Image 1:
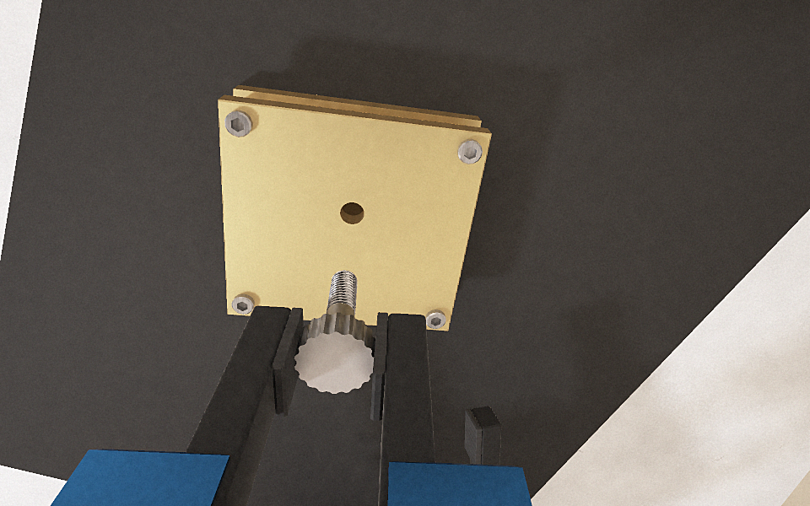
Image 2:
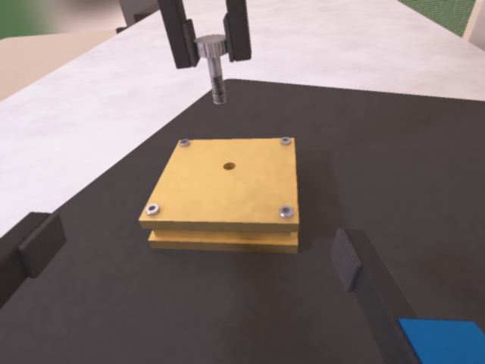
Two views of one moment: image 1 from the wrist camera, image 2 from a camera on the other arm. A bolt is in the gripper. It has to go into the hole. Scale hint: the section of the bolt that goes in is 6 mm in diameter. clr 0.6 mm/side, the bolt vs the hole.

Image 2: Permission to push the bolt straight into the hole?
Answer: Yes. It's lined up and straight, so slide it straight in.
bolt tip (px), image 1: (344, 280)
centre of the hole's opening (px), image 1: (352, 213)
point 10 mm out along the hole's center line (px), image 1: (350, 228)
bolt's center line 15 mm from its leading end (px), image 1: (340, 320)
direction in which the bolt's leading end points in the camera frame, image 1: [-0.06, -0.47, 0.88]
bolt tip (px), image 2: (220, 101)
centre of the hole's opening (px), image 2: (229, 166)
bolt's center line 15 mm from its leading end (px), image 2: (215, 69)
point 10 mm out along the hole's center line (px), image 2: (227, 151)
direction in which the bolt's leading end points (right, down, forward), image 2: [0.09, 0.76, 0.64]
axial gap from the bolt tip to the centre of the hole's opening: 38.2 mm
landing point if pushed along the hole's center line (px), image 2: (229, 165)
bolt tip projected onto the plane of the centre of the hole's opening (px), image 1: (352, 211)

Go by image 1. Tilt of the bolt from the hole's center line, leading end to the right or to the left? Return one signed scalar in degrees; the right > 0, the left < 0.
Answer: 0
